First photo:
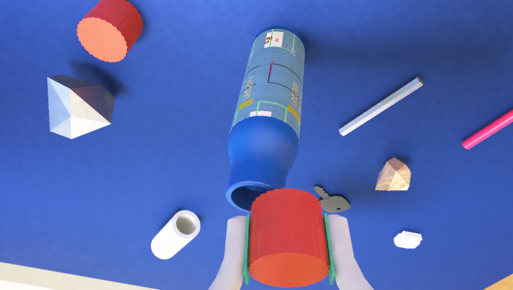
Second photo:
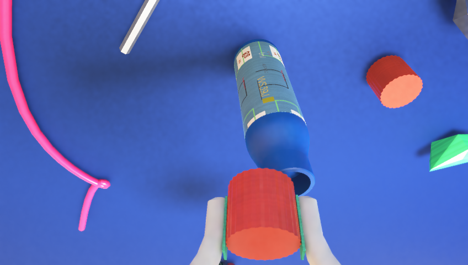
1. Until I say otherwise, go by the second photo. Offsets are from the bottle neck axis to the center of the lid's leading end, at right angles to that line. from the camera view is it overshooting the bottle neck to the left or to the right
to the left
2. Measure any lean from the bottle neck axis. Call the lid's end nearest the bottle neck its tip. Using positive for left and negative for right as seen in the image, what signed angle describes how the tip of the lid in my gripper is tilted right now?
-6°
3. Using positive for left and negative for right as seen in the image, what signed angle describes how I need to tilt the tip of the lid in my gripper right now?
6°
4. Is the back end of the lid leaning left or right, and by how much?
Left, 6°
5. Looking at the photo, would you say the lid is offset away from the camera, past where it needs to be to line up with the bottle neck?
No
